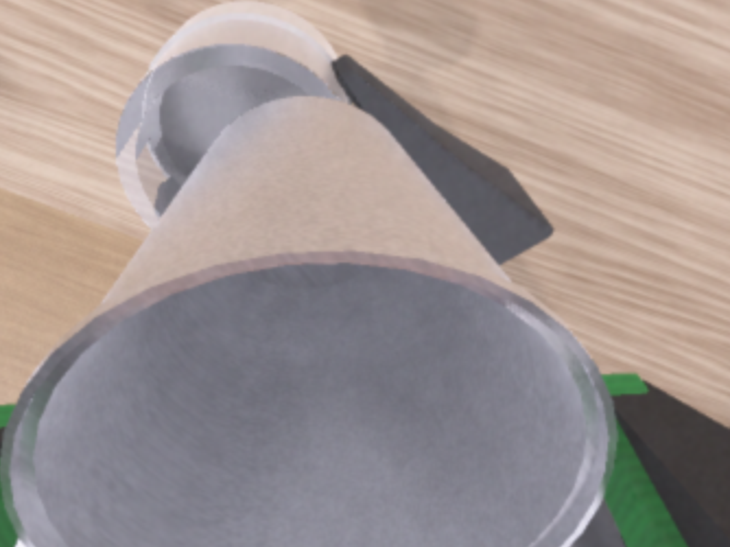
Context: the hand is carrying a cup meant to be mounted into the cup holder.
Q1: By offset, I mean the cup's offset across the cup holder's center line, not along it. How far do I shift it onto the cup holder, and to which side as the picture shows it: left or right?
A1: 17.0 mm to the left
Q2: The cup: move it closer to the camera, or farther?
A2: Farther
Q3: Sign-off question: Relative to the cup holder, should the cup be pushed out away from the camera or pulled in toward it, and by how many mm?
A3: Out away from the camera, 3.7 mm
